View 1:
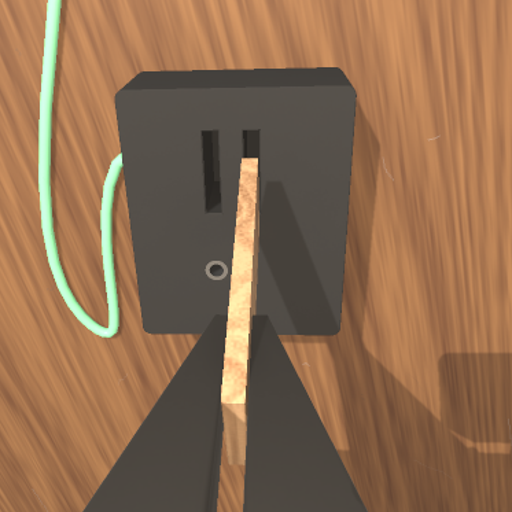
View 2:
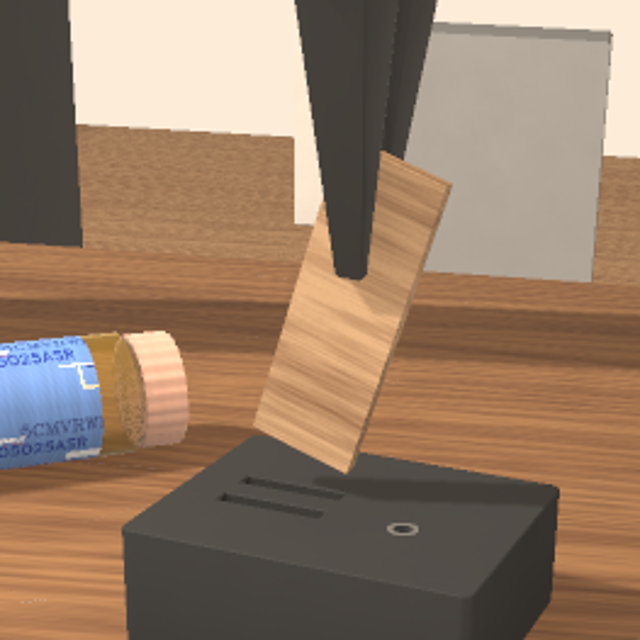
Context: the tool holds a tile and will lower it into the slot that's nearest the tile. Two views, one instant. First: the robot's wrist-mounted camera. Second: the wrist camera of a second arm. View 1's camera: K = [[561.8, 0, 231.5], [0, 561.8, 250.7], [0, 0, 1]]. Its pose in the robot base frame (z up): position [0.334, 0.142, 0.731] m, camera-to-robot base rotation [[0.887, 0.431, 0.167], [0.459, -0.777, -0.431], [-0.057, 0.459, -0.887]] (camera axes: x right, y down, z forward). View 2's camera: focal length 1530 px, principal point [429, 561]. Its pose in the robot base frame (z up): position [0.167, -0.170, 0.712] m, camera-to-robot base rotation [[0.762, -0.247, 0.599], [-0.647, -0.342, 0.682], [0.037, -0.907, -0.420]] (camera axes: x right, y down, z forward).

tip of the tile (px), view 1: [251, 194]
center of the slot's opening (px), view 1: [251, 173]
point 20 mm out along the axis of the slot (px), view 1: [249, 200]
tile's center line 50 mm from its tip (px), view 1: [241, 350]
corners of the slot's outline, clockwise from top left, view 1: [243, 131], [259, 130], [260, 213], [244, 213]
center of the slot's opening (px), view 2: [293, 487]
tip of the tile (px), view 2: [303, 447]
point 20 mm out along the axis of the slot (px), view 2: [293, 403]
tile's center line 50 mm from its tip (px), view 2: [369, 245]
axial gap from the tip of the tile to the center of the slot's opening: 10.1 mm
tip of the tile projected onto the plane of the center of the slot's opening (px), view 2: [302, 489]
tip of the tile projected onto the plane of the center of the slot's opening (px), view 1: [252, 181]
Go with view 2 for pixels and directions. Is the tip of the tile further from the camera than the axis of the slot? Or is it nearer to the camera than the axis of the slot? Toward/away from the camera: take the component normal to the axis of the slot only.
nearer
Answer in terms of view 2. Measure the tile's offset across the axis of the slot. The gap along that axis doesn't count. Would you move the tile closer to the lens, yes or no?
No
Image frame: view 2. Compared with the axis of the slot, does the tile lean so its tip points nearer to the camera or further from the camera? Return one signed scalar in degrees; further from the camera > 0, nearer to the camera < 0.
9
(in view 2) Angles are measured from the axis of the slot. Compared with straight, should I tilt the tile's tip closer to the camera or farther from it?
Closer to the camera.
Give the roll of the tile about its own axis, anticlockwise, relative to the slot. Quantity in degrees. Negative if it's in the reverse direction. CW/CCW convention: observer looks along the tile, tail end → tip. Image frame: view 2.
0
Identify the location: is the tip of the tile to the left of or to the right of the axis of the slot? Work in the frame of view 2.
right
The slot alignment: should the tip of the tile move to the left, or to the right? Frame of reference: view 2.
left
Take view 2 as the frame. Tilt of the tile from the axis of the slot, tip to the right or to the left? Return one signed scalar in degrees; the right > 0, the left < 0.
-16
